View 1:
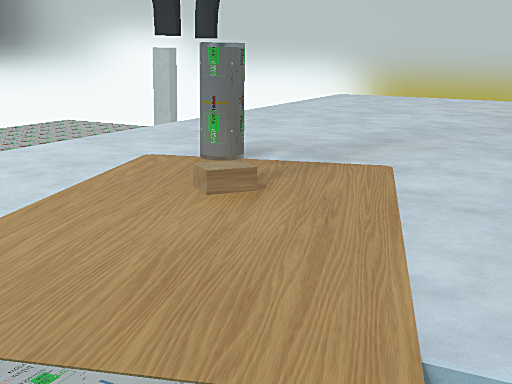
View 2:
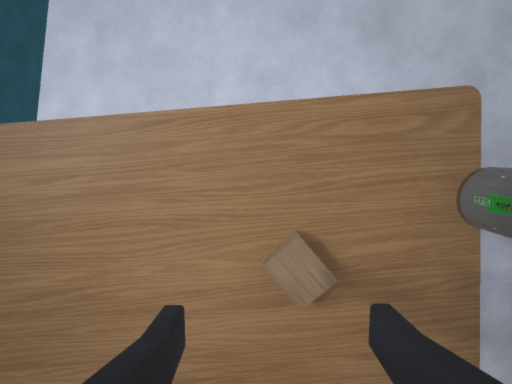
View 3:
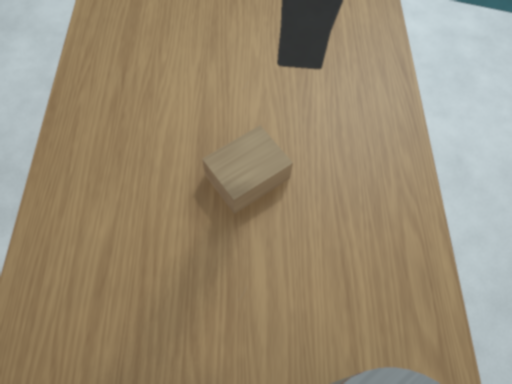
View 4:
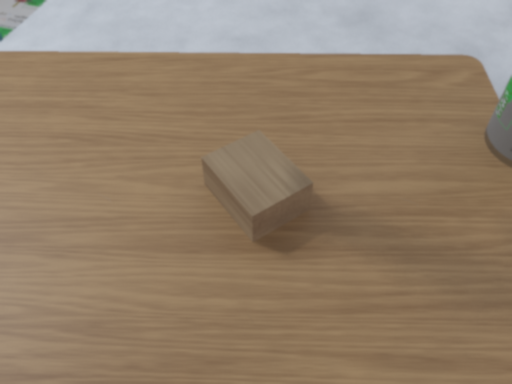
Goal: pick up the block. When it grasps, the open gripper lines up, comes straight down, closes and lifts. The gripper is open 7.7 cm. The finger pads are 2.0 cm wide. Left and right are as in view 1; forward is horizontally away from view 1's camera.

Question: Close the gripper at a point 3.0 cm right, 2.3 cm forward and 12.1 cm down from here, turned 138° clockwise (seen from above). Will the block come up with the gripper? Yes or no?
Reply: Yes
